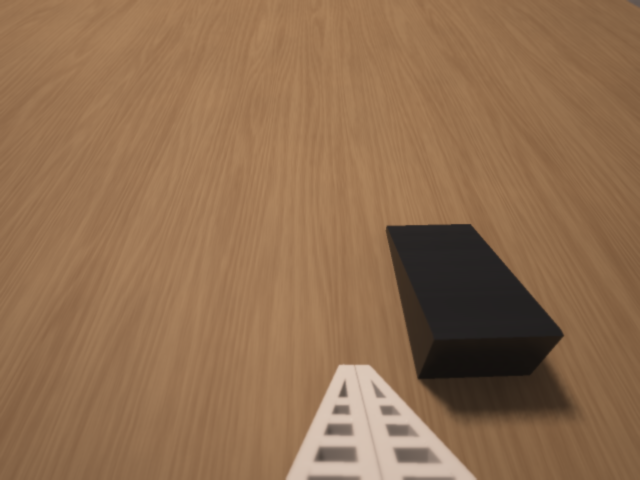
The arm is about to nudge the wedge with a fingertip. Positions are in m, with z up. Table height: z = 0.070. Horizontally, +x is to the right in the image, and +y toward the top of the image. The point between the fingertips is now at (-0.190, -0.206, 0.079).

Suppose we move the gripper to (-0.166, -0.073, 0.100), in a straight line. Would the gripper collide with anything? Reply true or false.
false
